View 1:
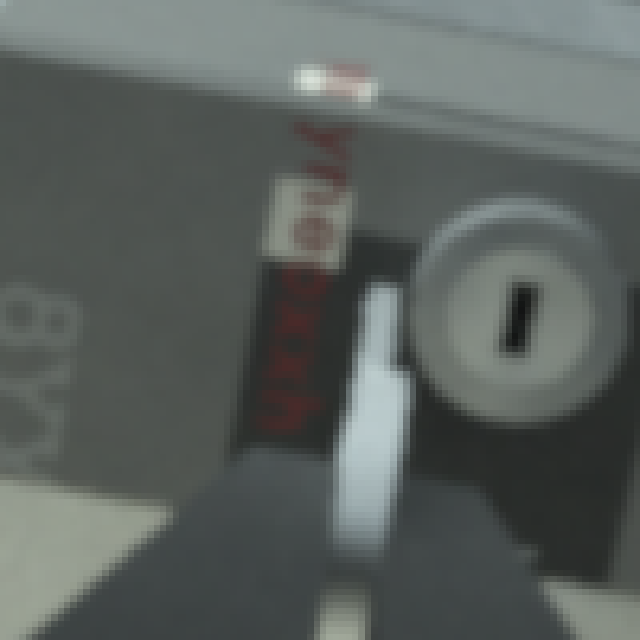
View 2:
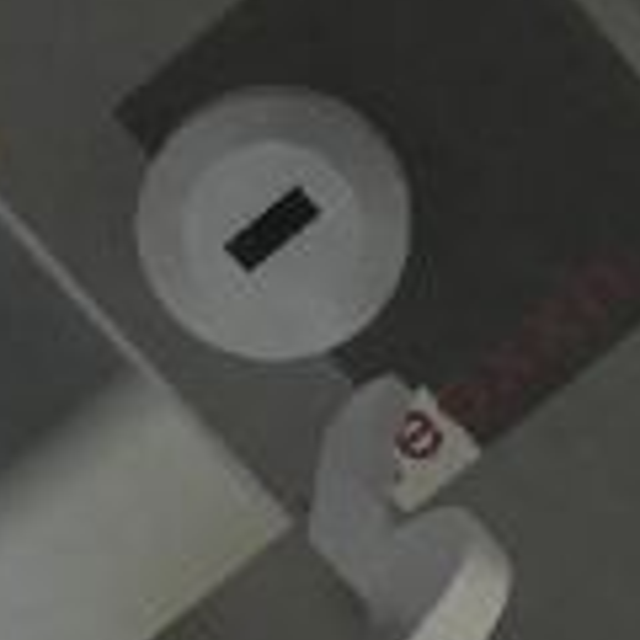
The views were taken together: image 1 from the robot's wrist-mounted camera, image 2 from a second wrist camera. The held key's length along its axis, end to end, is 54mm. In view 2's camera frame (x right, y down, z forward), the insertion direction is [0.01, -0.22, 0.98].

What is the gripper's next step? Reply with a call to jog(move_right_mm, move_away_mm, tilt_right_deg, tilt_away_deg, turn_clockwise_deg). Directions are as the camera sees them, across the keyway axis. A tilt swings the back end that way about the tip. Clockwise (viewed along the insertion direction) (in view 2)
jog(-8.5, -8.0, 0, 0, 0)
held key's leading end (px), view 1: (380, 311)
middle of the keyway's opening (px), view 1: (519, 318)
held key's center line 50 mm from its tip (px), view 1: (348, 574)
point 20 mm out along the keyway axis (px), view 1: (523, 403)
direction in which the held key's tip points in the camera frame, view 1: [0.01, -0.22, 0.98]
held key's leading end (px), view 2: (372, 400)
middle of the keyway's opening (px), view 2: (272, 229)
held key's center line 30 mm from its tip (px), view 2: (352, 570)
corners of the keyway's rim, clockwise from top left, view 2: (222, 246), (297, 183), (322, 212), (248, 274)
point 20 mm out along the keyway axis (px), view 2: (249, 315)
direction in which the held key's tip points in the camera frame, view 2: [0.01, -0.22, 0.98]
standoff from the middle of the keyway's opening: 8 mm
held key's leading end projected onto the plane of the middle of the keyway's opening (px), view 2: (376, 365)
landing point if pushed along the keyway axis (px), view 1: (383, 282)
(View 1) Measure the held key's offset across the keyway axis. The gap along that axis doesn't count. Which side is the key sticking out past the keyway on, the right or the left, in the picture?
left
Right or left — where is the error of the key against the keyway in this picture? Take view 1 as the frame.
Left
